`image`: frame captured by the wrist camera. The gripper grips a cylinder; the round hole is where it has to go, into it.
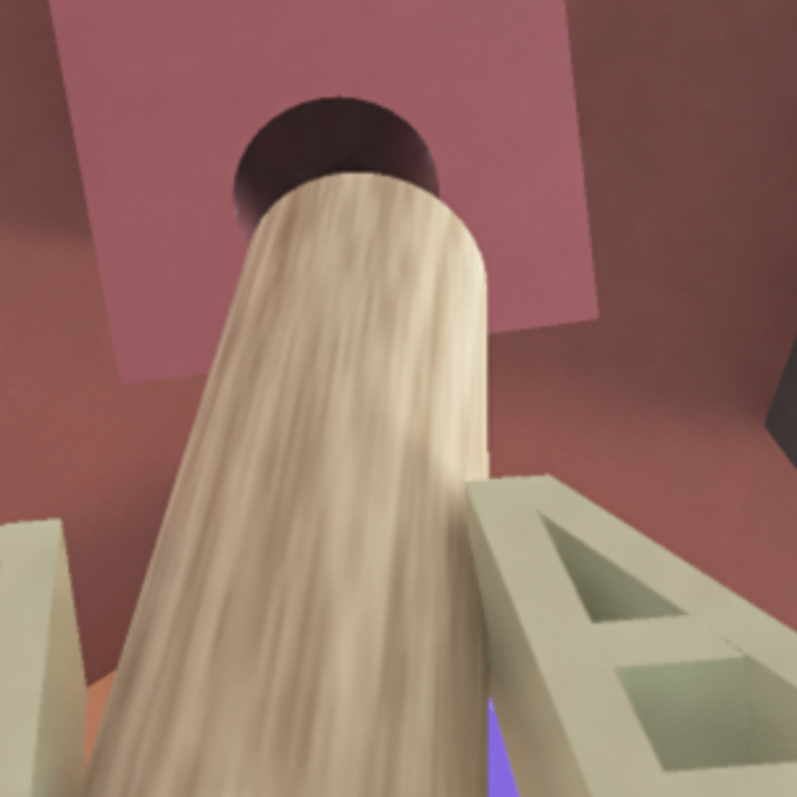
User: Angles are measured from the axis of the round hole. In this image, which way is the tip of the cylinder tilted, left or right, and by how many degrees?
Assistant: Right, 12 degrees
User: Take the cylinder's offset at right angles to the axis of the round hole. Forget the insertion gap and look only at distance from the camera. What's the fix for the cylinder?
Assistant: Move it away from the camera.
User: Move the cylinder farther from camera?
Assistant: Yes
